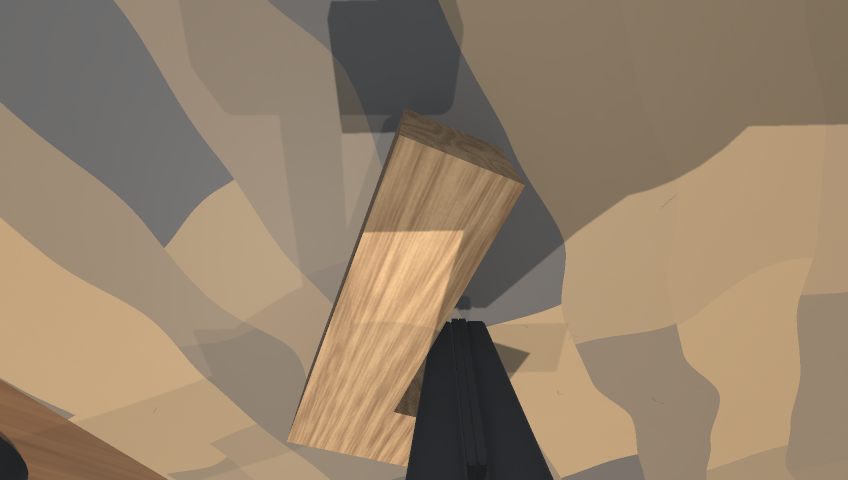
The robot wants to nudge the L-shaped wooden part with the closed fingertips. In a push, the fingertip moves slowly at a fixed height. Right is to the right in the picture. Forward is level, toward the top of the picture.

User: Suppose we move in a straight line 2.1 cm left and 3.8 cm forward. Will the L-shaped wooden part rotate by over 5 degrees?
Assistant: Yes.

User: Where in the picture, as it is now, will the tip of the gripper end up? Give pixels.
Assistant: (382, 227)
